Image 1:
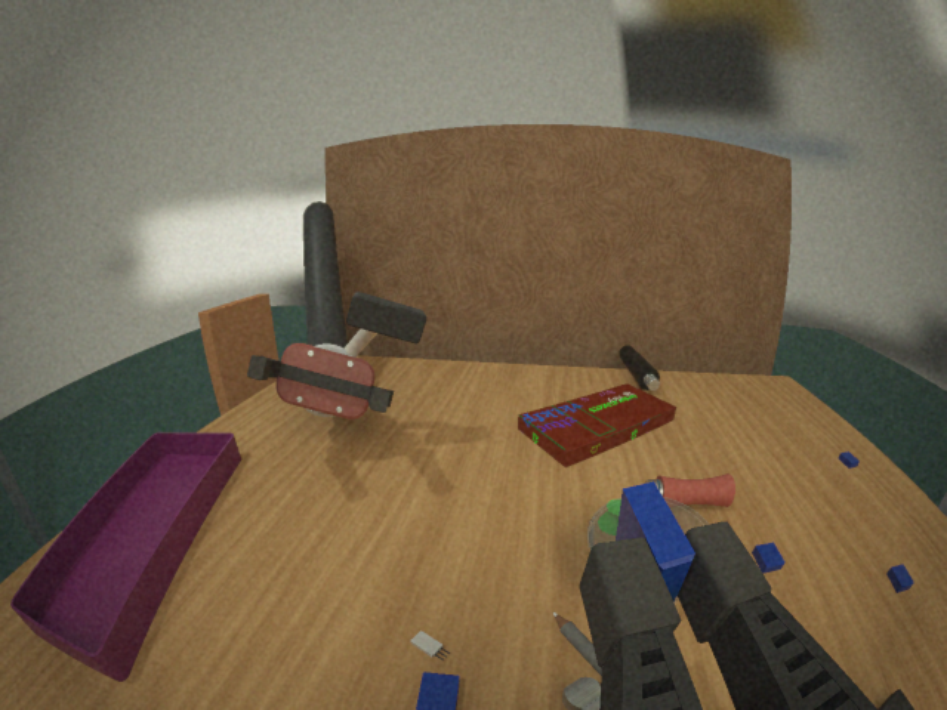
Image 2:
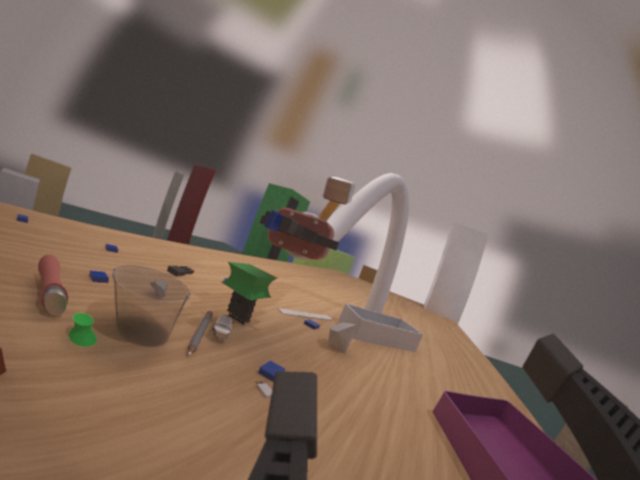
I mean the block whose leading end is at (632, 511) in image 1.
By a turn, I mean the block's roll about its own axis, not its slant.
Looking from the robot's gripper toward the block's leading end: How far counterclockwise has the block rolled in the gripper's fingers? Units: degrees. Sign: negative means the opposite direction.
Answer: 8
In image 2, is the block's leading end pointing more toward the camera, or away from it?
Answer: Toward
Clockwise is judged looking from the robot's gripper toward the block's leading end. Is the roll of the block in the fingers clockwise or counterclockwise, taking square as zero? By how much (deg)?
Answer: Counterclockwise, 8°
